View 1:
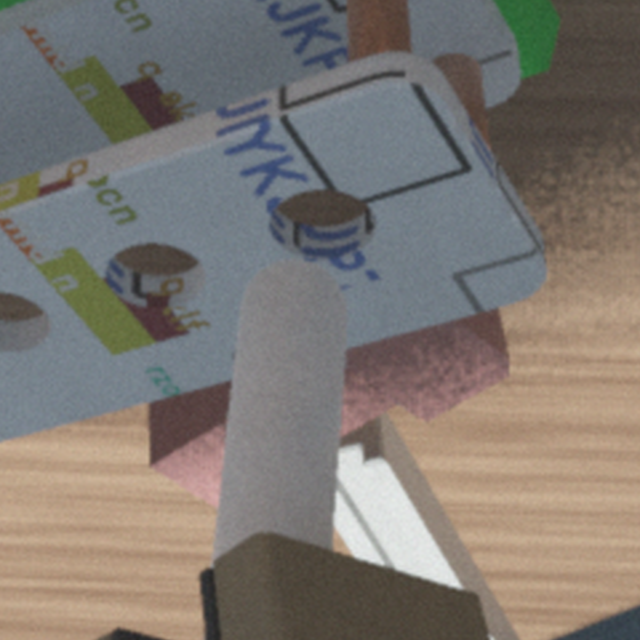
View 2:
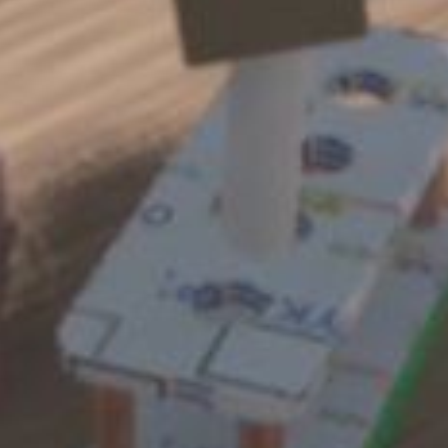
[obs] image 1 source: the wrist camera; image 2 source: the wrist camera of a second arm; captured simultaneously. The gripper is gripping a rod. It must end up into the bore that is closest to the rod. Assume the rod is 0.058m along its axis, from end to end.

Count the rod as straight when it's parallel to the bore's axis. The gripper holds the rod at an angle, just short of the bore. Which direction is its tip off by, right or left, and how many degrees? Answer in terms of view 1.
Right, 4 degrees

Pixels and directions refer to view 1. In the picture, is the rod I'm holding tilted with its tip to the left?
No

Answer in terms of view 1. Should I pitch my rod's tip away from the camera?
Yes.

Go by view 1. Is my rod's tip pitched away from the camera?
No.

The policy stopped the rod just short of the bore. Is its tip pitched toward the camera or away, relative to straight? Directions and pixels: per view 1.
Its tip is pitched toward the camera.

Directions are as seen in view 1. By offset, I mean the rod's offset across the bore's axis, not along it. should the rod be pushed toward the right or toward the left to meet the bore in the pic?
toward the right

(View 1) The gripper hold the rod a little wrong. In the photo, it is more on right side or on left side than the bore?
Left side

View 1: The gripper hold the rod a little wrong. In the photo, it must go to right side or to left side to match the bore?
Right side

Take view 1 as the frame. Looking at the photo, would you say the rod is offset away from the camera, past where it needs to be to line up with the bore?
No
